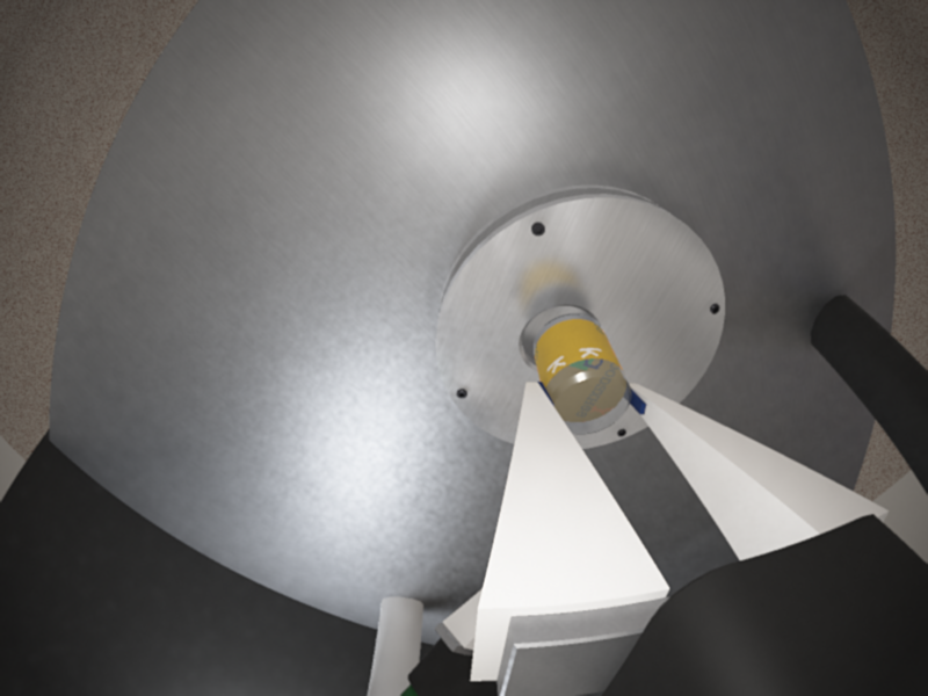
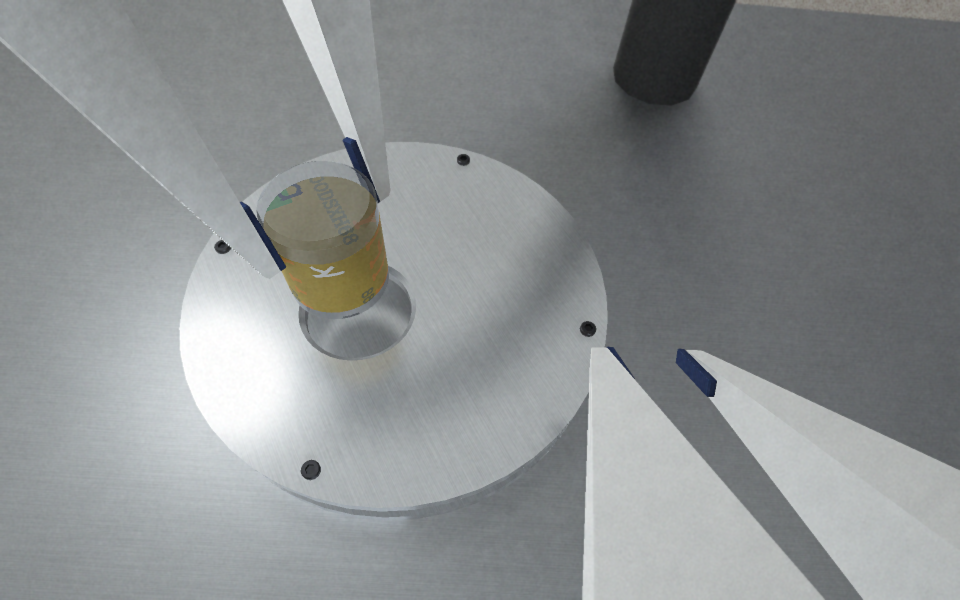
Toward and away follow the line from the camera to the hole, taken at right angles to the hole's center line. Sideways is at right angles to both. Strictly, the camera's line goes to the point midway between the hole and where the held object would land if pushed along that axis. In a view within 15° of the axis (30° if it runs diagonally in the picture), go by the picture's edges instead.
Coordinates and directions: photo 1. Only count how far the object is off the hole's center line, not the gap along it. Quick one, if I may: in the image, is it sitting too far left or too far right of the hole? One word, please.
right
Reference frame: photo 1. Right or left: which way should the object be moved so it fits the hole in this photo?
left
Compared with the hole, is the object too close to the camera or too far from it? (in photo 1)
Too close
